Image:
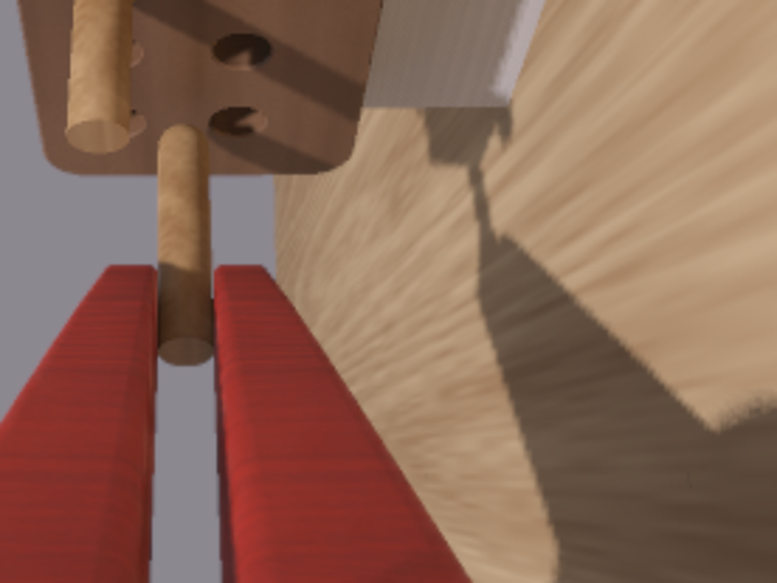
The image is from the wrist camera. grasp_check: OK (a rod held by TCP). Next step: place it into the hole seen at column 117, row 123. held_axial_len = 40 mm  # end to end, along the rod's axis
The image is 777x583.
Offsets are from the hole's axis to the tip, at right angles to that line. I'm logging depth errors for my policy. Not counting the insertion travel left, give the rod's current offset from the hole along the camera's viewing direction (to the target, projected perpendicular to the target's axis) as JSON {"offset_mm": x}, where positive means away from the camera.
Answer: {"offset_mm": -2.4}
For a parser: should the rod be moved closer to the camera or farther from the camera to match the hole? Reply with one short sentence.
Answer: It should be moved farther from the camera.
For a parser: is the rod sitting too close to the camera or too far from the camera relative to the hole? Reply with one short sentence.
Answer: It is too close to the camera.
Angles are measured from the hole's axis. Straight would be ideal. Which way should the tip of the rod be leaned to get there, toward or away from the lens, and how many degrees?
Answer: Toward the lens, 8°
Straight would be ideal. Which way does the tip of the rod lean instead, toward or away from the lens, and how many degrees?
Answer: Away from the lens, 8°
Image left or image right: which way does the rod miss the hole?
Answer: Image right
